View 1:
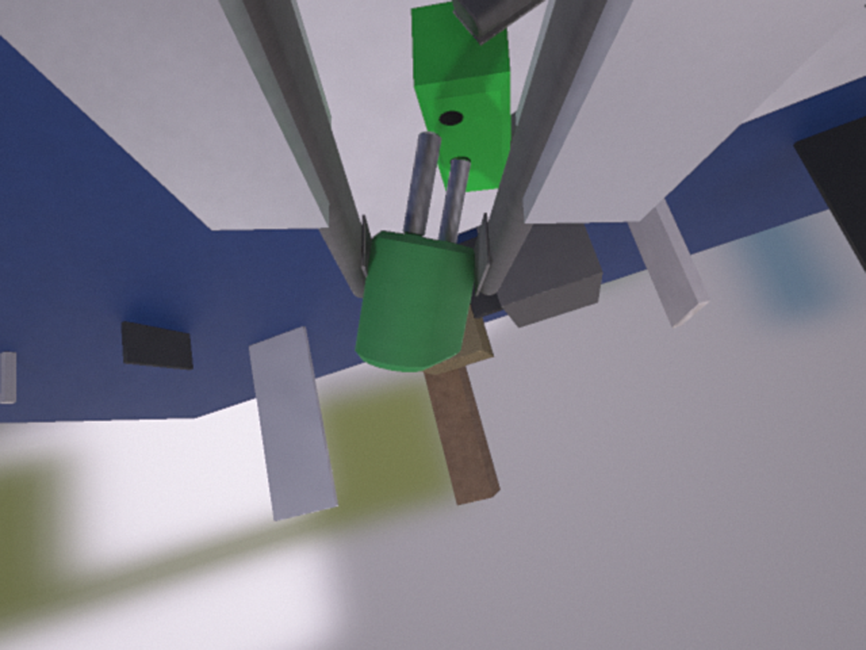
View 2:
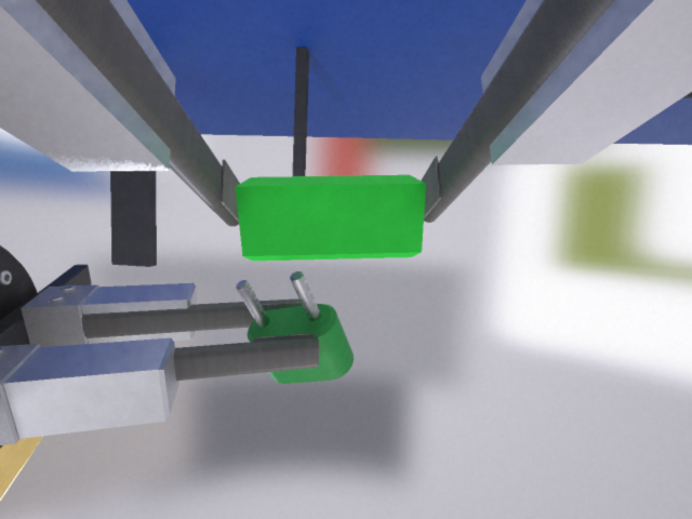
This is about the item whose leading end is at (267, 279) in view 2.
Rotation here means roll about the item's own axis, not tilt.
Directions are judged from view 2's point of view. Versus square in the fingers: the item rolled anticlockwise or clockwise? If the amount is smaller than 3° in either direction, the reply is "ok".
clockwise
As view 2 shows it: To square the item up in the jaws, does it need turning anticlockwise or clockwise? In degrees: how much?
23° anticlockwise
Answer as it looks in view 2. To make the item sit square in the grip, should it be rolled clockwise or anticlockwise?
anticlockwise
